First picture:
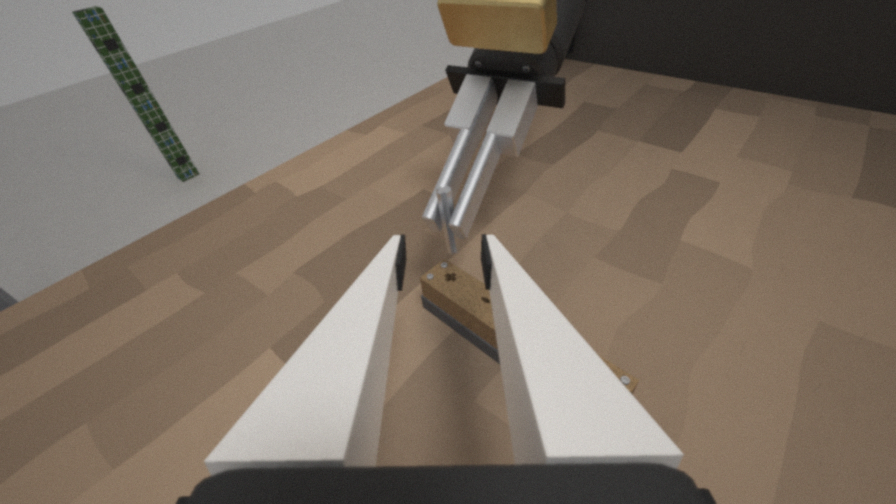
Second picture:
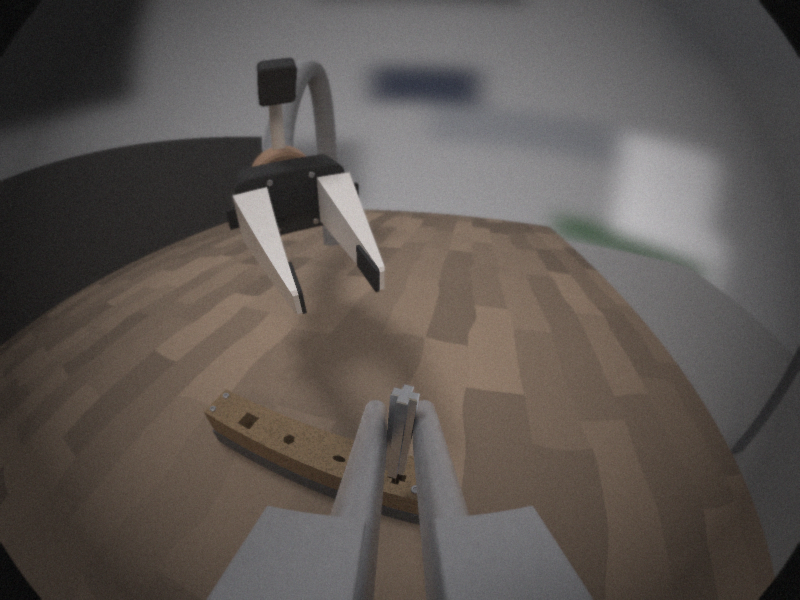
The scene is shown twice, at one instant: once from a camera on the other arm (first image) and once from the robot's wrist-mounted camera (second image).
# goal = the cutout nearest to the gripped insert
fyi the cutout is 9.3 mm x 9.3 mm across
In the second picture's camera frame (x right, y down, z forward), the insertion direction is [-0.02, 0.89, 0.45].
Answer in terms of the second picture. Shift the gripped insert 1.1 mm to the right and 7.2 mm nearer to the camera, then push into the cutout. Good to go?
Not yet. That move goes the wrong way. Tilt the gripped insert's rear end 3.8 degrees to the left, pivoting on its bottom. Shift the gripped insert 1.1 mm to the right and 7.2 mm further from the camera. Then push it straight in.
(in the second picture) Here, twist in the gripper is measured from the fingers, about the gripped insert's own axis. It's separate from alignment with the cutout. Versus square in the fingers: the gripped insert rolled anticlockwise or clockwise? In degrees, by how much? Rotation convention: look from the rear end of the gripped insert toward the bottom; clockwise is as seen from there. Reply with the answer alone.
Clockwise, 16.4 degrees
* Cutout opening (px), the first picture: [450, 277]
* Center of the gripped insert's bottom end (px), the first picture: [454, 250]
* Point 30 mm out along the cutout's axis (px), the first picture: [446, 246]
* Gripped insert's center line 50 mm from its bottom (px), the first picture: [443, 189]
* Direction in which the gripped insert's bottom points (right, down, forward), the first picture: [0.14, 0.74, 0.66]
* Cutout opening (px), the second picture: [397, 476]
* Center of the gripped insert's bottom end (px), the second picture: [394, 469]
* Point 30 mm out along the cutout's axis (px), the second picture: [397, 445]
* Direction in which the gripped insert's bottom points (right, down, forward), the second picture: [-0.08, 0.89, 0.45]
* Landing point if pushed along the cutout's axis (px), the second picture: [394, 488]
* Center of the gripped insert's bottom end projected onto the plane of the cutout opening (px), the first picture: [456, 270]
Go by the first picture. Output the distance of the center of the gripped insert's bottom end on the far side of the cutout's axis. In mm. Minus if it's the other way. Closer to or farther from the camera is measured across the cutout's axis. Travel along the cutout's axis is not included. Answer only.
5.6
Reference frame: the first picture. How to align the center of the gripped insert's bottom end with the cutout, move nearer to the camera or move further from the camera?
Nearer
